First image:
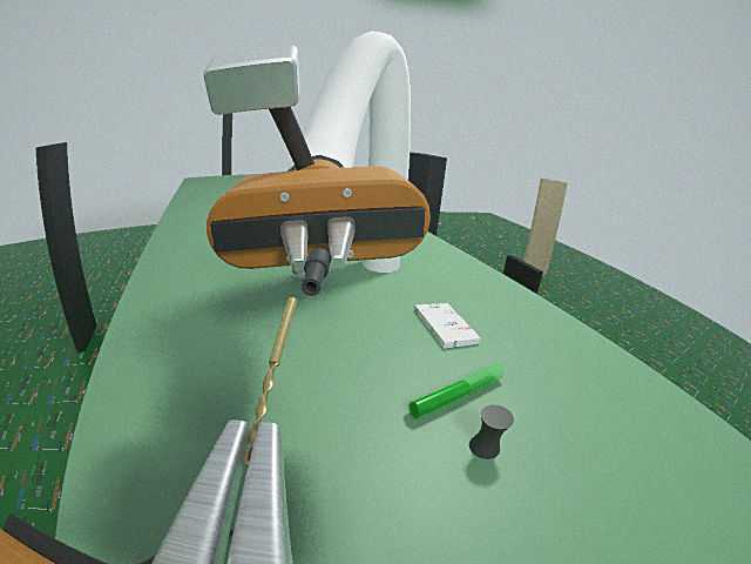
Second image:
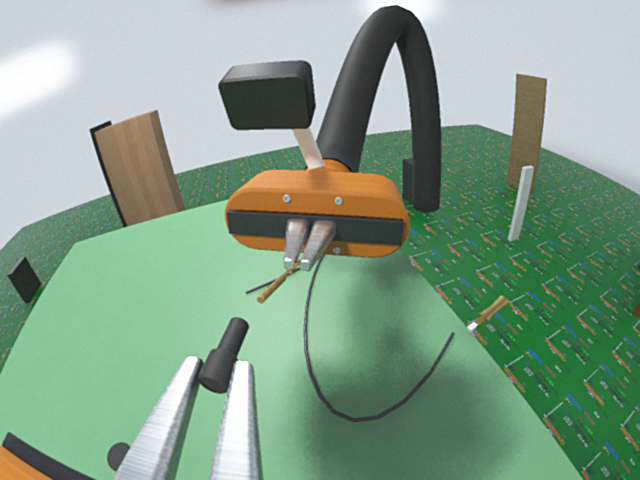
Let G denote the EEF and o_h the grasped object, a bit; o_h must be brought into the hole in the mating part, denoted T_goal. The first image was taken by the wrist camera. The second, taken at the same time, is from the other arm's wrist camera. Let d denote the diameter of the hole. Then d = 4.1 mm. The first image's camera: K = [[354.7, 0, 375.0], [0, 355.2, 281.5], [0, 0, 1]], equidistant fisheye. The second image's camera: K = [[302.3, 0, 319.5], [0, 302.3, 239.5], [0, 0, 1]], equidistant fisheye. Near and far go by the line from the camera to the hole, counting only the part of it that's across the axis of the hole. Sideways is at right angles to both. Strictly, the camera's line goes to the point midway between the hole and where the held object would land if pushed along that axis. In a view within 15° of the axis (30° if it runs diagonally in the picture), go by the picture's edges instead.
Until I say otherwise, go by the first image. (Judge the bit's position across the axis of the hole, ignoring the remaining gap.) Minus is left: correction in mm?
4.8 mm

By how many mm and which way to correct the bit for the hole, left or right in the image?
4.8 mm right

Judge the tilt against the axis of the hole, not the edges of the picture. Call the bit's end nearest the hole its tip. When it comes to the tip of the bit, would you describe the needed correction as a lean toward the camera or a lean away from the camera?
Away

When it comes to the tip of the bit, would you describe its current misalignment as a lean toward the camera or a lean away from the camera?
Toward

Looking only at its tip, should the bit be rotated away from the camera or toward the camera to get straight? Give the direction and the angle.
Away from the camera, 19°
